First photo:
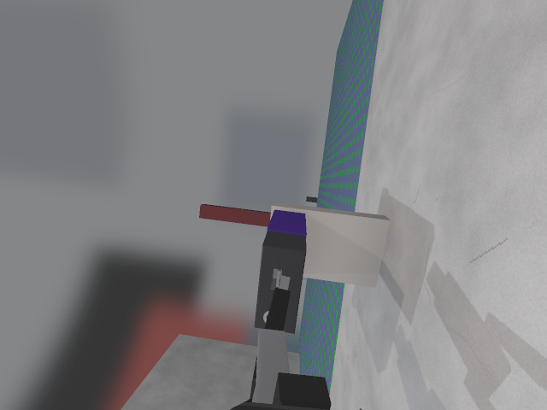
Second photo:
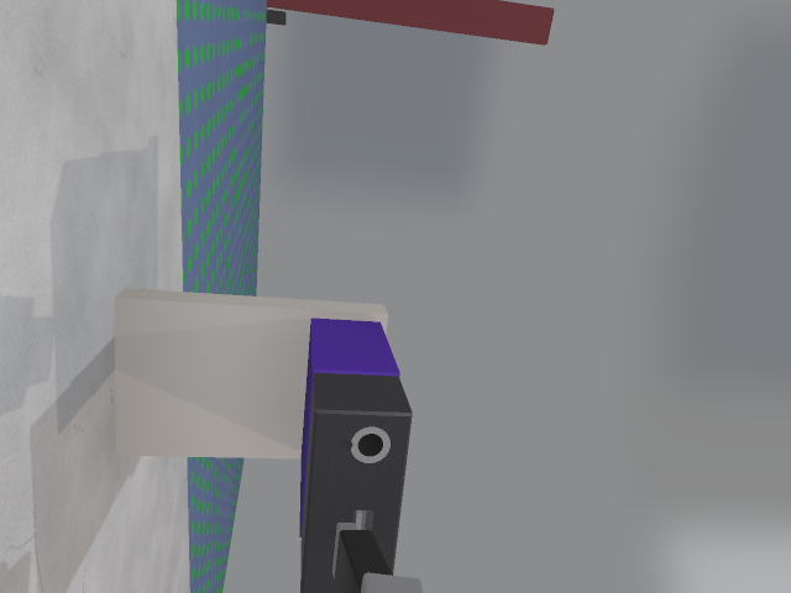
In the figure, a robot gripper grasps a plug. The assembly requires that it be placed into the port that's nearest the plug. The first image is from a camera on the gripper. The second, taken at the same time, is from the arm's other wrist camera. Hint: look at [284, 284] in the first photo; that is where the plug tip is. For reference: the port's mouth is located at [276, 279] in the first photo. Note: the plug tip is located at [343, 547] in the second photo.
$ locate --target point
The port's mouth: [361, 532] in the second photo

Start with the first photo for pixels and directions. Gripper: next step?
Tilt the plug's rear end 4.0° to the right and 13.8° toward the viewer, pivoting on its tip. Twist it 2.7° anticlockwise, as seen from its rear end. Shift the plug 5 mm to the left and 1 mm away from the viewer. Then push it straight in.
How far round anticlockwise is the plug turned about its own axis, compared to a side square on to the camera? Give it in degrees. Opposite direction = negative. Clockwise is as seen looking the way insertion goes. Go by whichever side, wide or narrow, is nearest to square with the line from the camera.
1.7
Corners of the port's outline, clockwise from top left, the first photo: [272, 268], [282, 269], [279, 290], [270, 289]
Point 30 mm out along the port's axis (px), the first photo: [270, 314]
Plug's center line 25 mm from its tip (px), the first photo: [275, 324]
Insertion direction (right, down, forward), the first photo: [0.10, -0.23, 0.97]
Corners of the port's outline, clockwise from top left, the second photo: [353, 510], [374, 510], [369, 554], [349, 554]
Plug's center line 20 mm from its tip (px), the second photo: [358, 588]
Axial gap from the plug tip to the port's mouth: 5 mm
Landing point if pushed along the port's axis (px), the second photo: [342, 534]
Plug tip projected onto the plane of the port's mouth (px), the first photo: [285, 279]
